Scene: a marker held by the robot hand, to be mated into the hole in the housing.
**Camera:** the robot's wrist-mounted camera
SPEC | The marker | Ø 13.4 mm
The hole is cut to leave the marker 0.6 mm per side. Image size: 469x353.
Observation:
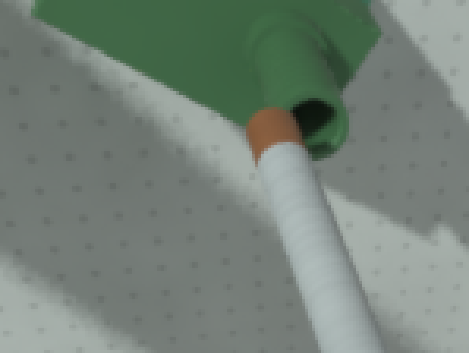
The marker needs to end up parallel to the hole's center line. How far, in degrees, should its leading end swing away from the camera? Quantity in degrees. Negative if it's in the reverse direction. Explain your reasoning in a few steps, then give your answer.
If it were straight, the marker would be seen about 29° from end-on
It's seen about 38° from end-on
Its tail end leans 38 - 29 = 9° away from the camera, so its leading end points towards the camera
Answer: 9
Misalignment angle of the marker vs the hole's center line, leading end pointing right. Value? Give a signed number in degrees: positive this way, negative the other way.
-2
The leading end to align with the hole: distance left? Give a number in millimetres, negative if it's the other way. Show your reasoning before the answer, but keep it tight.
Leading end at [270, 128], hole at [313, 127]
Gap along the axis ≈ 9.4 mm
Pushed straight in, it lands at [265, 110]
Its miss has a component of 40.0 px left
Scale that way ≈ 3.76 px/mm
Offset = 40.0 / 3.76 = 10.6 mm
Answer: -10.6
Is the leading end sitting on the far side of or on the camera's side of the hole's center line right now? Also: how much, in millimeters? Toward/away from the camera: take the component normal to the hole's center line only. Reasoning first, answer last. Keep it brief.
Leading end at [270, 128], hole at [313, 127]
Gap along the axis ≈ 9.4 mm
Pushed straight in, it lands at [265, 110]
Its miss has a component of 30.5 px towards the camera
Scale that way ≈ 3.49 px/mm
Offset = 30.5 / 3.49 = 8.7 mm
Answer: Camera's side, 8.7 mm
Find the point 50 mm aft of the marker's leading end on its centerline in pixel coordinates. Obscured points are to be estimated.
[321, 263]
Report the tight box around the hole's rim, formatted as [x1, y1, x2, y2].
[286, 101, 339, 151]
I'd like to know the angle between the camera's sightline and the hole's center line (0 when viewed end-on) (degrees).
30°
